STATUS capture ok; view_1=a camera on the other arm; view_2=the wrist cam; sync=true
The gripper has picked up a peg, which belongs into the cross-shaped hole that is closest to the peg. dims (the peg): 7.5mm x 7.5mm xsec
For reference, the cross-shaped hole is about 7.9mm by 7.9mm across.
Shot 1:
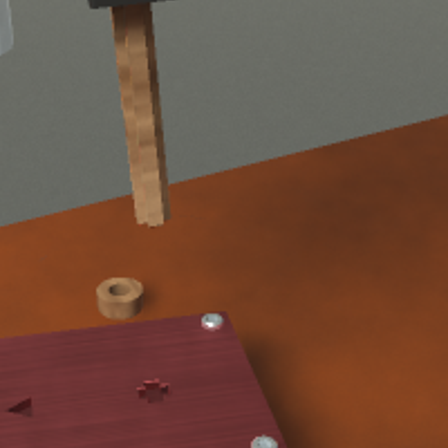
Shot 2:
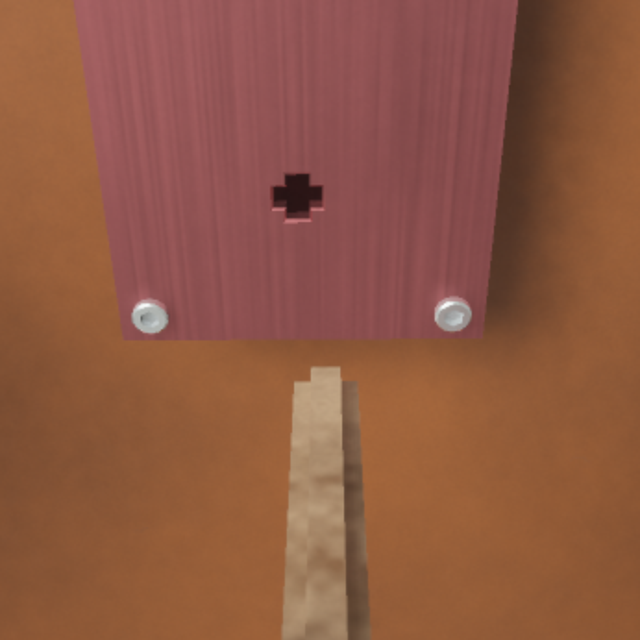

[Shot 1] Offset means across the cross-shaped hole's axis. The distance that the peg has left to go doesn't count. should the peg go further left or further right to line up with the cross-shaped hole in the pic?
further left

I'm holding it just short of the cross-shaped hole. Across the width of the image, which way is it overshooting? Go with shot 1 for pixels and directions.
To the right.

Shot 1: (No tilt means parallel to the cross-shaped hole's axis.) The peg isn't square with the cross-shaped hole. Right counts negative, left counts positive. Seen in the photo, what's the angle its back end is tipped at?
4°

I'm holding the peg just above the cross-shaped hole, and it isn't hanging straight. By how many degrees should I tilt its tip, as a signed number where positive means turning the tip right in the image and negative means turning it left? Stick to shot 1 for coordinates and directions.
-4°

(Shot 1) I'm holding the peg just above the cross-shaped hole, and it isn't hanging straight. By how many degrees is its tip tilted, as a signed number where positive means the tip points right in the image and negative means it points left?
4°

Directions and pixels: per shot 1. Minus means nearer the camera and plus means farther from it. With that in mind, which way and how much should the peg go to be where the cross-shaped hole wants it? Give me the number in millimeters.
-4 mm

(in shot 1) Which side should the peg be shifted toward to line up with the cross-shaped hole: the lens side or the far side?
the lens side
